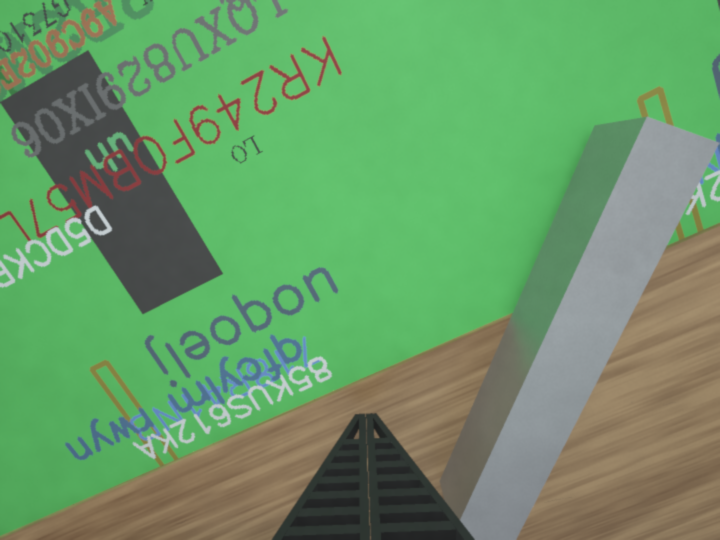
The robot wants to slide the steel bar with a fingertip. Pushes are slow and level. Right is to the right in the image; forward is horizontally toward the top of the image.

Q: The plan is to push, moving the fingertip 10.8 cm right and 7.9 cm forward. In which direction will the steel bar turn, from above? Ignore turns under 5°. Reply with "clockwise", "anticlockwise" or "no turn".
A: clockwise

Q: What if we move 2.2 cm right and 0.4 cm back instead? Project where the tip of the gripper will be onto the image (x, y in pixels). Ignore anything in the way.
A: (414, 425)

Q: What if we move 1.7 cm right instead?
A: (404, 417)

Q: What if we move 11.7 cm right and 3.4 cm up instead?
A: (684, 471)
